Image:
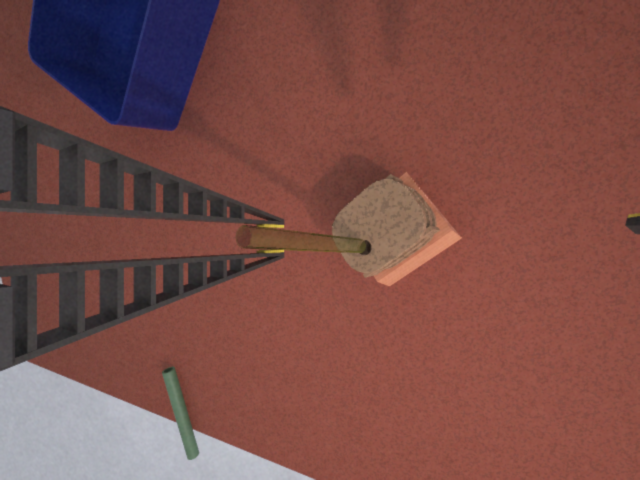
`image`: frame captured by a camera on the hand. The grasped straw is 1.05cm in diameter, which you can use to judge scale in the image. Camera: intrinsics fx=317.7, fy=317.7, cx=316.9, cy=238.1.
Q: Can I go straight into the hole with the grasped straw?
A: No. Tilt the grasped straw's tail end 3 degrees down in the image and 2 degrees toward the camera, pivoting on its tip. Move the grasped straw 1.4 mm down in the image and 1.9 mm toward the camera. Then push it straight in.
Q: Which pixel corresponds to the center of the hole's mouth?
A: (364, 247)
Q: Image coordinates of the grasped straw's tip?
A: (359, 245)
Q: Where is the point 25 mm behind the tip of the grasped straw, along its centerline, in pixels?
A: (341, 244)
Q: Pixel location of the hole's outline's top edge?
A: (363, 239)
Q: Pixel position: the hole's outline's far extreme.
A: (357, 247)
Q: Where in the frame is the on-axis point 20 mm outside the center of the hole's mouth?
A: (352, 248)
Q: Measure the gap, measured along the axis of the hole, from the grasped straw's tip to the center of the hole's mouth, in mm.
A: 4.3 mm
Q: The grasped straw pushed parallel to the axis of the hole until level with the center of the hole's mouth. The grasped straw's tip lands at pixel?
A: (361, 245)
